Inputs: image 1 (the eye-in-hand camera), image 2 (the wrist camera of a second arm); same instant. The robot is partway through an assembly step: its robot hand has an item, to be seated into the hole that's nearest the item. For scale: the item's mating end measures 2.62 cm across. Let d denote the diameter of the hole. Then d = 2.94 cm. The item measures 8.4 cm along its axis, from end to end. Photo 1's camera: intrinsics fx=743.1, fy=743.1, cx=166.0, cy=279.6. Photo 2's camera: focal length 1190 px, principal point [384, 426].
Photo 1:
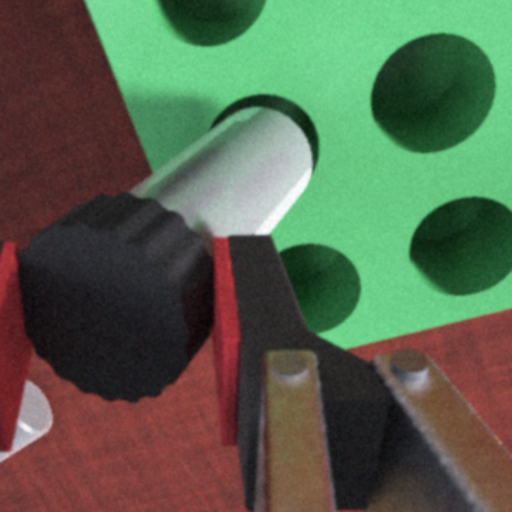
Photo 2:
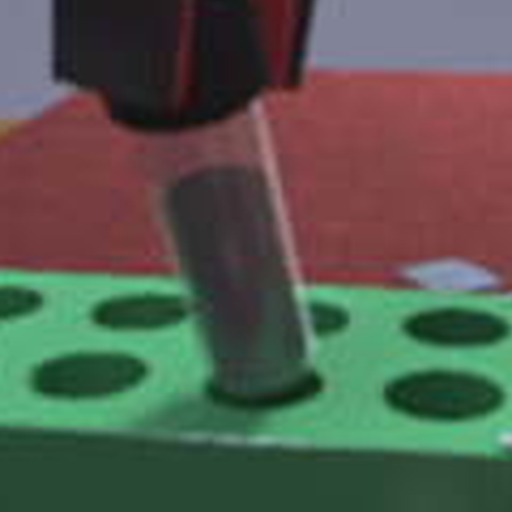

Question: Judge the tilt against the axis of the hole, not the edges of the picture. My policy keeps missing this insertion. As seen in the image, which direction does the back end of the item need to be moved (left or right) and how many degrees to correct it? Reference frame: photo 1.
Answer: Right, 19 degrees

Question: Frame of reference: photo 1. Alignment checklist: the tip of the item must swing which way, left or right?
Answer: left
